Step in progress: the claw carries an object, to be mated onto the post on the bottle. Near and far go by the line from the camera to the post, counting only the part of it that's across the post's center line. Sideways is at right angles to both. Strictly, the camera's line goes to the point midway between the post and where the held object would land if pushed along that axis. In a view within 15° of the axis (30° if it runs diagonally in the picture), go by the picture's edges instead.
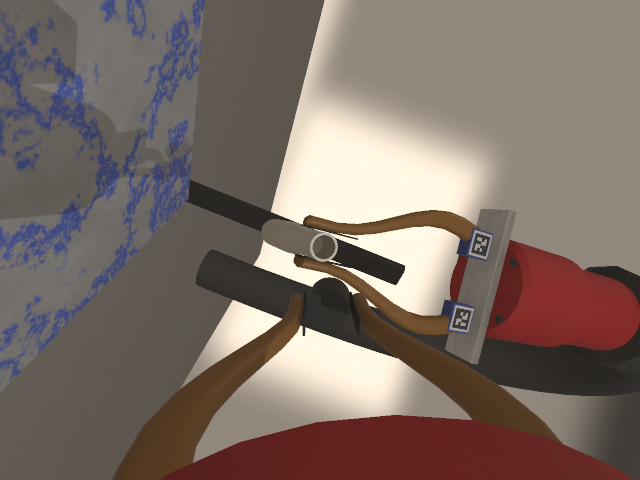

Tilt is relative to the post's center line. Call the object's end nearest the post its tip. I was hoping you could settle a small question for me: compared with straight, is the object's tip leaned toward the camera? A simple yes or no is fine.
No

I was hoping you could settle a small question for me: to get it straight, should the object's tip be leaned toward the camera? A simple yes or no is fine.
Yes

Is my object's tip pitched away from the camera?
Yes.

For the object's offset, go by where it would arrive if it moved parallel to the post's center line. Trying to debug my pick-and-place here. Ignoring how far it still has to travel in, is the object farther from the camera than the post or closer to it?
Farther

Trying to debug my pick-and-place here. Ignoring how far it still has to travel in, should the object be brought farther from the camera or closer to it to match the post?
Closer

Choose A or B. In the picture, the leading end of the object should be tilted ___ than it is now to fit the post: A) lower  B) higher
A

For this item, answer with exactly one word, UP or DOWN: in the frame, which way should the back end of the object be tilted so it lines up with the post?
UP

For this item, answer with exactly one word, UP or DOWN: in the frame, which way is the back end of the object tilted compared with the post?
DOWN

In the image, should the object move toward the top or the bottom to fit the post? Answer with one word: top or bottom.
top

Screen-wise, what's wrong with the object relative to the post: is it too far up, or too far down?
It's too far down on the screen.

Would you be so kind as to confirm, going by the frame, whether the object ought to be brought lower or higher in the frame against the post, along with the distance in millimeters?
Higher, 17.2 mm
